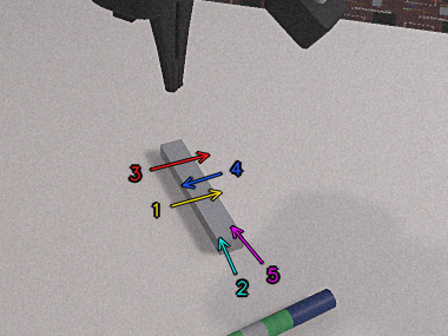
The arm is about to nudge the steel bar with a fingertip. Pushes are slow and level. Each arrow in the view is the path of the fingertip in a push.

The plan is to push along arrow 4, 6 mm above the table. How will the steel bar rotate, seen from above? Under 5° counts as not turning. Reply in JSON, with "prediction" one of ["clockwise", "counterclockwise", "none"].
{"prediction": "counterclockwise"}
